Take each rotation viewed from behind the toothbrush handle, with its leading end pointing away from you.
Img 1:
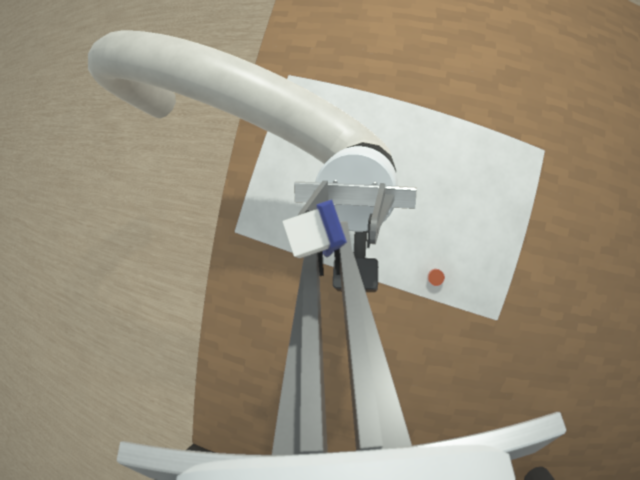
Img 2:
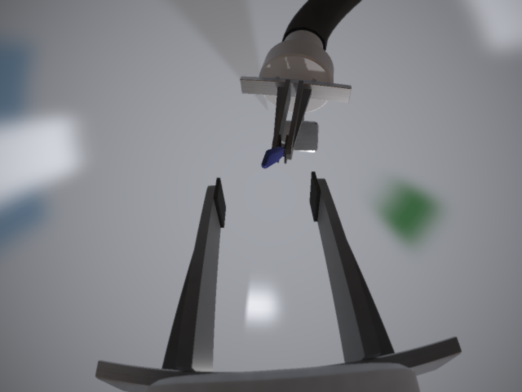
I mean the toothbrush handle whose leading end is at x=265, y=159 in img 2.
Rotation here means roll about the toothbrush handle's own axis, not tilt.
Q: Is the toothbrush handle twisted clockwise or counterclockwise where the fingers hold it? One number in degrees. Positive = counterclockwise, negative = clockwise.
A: 15
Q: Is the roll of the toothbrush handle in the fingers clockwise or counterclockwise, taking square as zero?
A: counterclockwise
